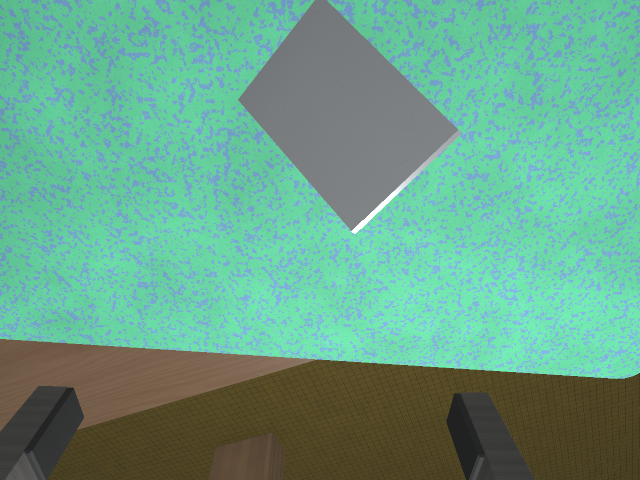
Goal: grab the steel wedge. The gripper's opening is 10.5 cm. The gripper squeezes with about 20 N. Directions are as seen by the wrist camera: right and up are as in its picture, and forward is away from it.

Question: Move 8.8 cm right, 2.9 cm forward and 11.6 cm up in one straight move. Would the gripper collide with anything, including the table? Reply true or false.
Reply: false

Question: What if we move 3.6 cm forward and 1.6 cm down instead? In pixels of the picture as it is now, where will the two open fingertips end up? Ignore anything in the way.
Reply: (139, 405) and (418, 409)

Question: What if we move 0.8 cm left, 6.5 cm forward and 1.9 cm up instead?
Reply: (151, 298) and (385, 303)
